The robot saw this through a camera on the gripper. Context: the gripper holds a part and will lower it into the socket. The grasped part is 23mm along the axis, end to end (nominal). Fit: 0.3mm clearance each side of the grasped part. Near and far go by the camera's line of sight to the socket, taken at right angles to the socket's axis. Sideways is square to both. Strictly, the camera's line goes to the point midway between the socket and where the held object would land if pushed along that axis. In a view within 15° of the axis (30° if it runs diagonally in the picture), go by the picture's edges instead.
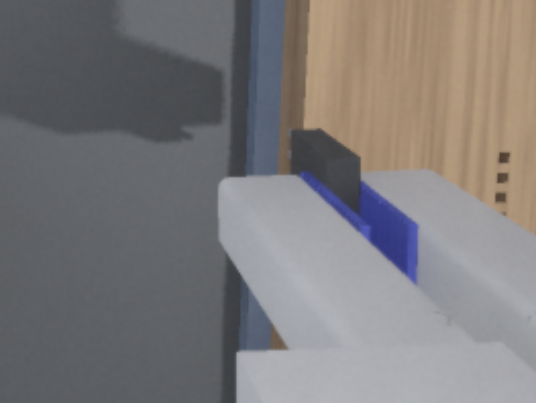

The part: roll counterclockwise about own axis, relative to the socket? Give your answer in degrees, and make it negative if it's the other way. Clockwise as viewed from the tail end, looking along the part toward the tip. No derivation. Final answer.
2

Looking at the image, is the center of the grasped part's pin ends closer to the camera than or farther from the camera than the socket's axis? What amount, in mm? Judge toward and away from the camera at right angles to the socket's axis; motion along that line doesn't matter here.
Closer, 36 mm

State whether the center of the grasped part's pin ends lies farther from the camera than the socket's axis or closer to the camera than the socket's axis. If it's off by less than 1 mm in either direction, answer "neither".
Closer
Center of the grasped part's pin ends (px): [291, 164]
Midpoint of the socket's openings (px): [502, 188]
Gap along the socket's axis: 7 mm
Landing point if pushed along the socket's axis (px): [277, 153]
